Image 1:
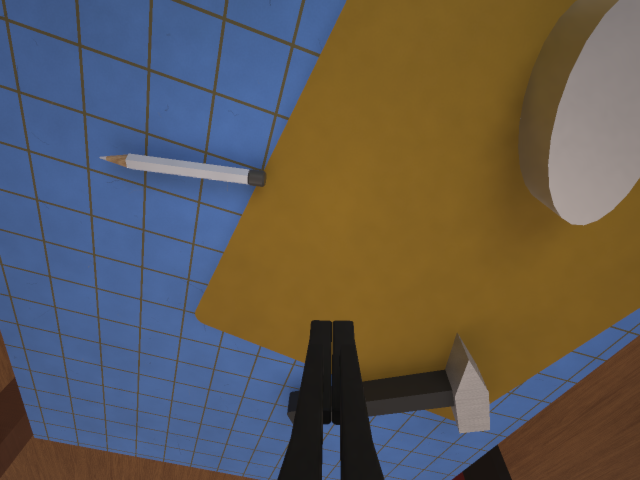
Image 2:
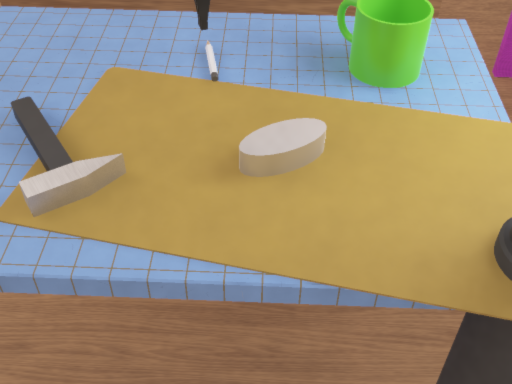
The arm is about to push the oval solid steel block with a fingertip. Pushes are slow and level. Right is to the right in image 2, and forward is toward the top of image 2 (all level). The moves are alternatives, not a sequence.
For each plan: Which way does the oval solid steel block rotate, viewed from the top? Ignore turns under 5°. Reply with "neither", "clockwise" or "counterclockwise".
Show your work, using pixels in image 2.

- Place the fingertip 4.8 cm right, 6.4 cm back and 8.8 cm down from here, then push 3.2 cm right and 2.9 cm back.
Center of mass: [283, 146]
Path: [246, 128] to [275, 144]
Looking along the push, its line passes 0.1 cm left of the center of mass.
That leaves almost no lever to turn it.
Answer: neither

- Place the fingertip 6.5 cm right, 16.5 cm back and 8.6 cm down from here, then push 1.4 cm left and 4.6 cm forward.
Center of mass: [283, 146]
Path: [263, 189] to [249, 159]
Looking along the push, its line passes 3.9 cm left of the center of mass.
Pushing on the left turns it clockwise.
Answer: clockwise

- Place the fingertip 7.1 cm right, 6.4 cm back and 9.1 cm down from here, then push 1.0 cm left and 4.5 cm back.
Center of mass: [283, 146]
Path: [267, 130] to [258, 156]
Looking along the push, its line passes 2.3 cm right of the center of mass.
Pushing on the right turns it counterclockwise.
Answer: counterclockwise

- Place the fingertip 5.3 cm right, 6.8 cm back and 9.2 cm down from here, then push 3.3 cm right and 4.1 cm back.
Center of mass: [283, 146]
Path: [251, 132] to [282, 157]
Looking along the push, its line passes 0.5 cm right of the center of mass.
Pushing on the right turns it counterclockwise.
Answer: counterclockwise

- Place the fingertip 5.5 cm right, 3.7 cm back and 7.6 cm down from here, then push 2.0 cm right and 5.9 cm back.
Center of mass: [283, 146]
Path: [253, 105] to [272, 138]
Looking along the push, its line passes 1.0 cm right of the center of mass.
Pushing on the right turns it counterclockwise.
Answer: counterclockwise

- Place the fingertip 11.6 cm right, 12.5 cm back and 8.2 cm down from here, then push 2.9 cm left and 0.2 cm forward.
Center of mass: [283, 146]
Path: [312, 160] to [283, 159]
Looking along the push, its line passes 2.2 cm left of the center of mass.
Pushing on the left turns it clockwise.
Answer: clockwise

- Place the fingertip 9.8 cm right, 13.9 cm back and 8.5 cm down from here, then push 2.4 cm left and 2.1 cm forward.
Center of mass: [283, 146]
Path: [295, 171] to [271, 157]
Looking along the push, its line passes 2.1 cm left of the center of mass.
Pushing on the left turns it clockwise.
Answer: clockwise

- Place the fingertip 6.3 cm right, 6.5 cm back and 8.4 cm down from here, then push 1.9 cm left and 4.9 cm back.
Center of mass: [283, 146]
Path: [260, 125] to [243, 154]
Looking along the push, its line passes 3.5 cm right of the center of mass.
Pushing on the right turns it counterclockwise.
Answer: counterclockwise
